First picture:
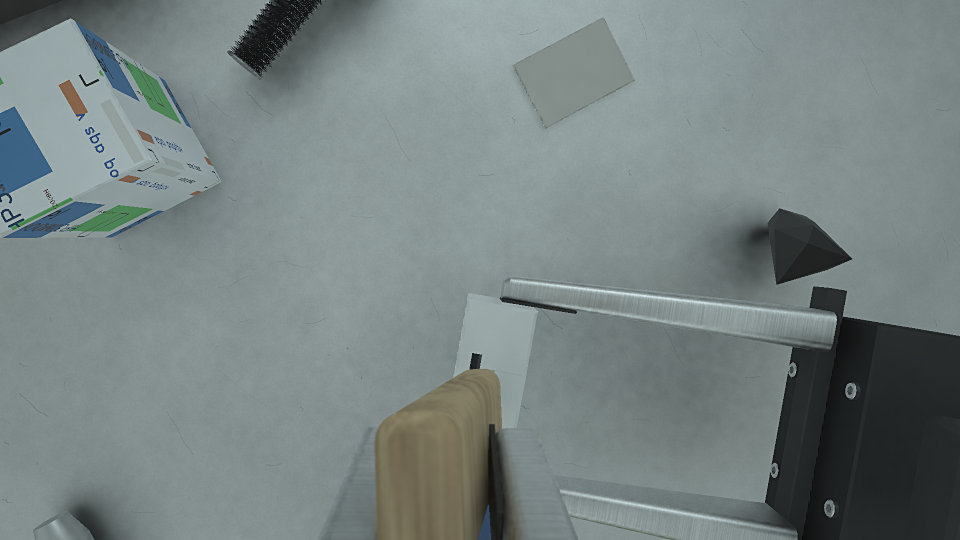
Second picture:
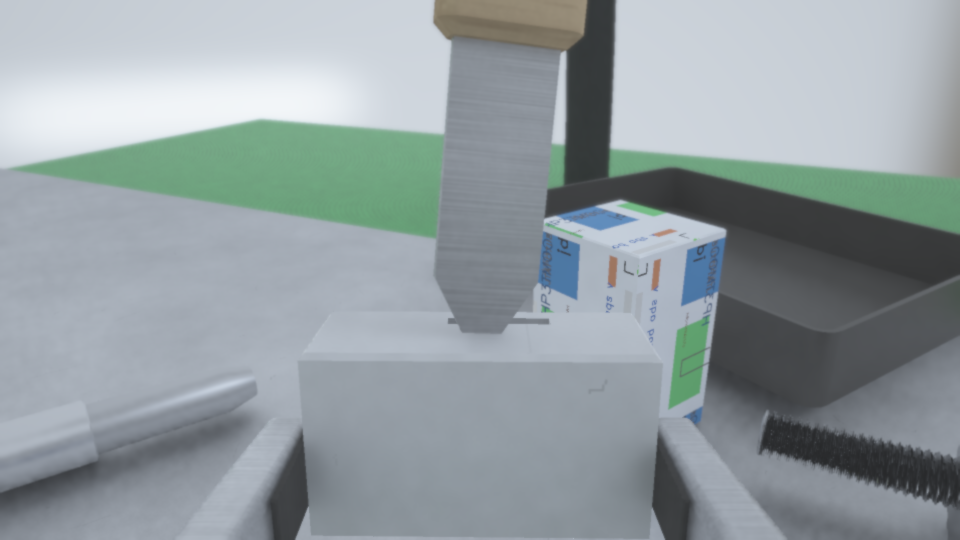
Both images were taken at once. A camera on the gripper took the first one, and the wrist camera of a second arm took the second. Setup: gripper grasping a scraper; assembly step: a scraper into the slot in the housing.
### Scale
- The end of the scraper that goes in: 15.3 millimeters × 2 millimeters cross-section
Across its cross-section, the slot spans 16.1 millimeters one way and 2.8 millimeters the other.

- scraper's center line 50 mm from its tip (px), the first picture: [476, 423]
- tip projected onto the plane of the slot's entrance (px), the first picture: [494, 396]
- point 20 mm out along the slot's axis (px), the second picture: [499, 194]
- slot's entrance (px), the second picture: [498, 321]
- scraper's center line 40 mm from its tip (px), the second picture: [506, 53]
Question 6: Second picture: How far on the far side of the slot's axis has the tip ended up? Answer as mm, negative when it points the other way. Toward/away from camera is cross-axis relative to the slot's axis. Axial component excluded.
-6.7
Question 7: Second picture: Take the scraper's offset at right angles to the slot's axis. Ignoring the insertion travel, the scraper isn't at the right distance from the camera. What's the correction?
Move it farther from the camera.
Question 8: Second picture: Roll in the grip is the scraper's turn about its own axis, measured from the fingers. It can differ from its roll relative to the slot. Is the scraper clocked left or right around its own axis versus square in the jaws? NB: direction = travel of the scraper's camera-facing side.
right
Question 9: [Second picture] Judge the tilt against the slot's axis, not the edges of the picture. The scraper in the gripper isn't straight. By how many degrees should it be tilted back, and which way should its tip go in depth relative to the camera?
7°, tip away from the camera
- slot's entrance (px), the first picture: [472, 382]
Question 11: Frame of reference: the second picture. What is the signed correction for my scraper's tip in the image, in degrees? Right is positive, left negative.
5°
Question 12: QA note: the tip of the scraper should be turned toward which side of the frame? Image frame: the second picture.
Right
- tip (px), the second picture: [481, 332]
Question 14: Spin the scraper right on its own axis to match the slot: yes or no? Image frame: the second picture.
no
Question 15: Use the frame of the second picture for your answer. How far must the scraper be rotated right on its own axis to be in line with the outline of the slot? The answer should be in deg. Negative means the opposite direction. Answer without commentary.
-13
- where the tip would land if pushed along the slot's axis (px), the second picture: [481, 335]
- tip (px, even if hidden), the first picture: [494, 396]
